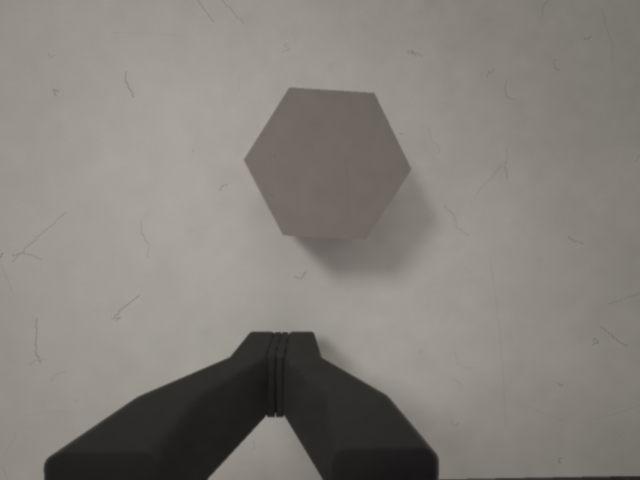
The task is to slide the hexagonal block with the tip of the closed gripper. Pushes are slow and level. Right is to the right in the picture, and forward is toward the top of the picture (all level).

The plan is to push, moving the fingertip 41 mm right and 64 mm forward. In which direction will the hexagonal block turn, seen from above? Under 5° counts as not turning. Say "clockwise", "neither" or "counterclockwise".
counterclockwise
